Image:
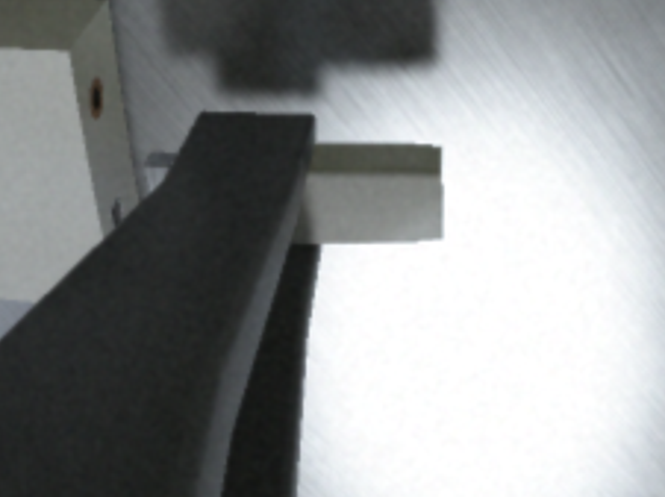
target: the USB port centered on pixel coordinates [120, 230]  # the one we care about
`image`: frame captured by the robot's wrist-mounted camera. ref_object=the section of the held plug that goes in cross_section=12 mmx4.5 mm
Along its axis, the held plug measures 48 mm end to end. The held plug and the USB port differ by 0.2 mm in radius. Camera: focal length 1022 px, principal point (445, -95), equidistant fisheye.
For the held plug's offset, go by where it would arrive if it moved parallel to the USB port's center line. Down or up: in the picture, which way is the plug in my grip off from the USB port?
up
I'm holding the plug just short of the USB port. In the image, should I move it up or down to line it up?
down
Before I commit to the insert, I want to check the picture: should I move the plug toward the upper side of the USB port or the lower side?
Move it toward the lower side in the picture.
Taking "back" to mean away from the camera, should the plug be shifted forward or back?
back
